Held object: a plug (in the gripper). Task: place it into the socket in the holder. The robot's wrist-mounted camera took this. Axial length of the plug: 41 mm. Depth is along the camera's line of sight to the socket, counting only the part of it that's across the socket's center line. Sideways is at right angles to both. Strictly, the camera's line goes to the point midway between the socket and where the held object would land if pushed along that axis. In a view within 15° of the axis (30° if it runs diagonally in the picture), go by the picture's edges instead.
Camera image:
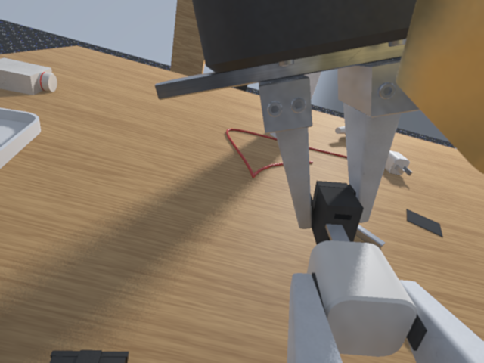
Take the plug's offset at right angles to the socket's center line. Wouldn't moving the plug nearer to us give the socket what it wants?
No
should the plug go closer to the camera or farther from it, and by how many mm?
farther from the camera, 3.1 mm
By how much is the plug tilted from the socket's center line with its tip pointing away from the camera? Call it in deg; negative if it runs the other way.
0
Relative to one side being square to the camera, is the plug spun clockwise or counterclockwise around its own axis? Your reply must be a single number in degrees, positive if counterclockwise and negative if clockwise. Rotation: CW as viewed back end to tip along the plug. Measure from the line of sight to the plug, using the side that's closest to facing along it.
-27
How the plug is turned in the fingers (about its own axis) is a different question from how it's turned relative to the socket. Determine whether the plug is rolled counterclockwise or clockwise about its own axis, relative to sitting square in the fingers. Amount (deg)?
0 deg
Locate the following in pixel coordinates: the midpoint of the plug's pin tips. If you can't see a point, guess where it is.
(330, 238)
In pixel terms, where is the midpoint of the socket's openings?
(339, 229)
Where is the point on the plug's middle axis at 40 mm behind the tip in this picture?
(364, 327)
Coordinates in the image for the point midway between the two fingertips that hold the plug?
(350, 284)
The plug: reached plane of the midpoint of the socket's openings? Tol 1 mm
no
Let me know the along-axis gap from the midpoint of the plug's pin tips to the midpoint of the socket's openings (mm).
7.5 mm
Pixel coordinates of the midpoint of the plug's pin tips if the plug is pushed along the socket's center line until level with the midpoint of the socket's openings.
(326, 227)
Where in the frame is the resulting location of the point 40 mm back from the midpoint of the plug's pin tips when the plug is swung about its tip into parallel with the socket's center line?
(364, 327)
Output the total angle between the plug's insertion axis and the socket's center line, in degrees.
0 deg
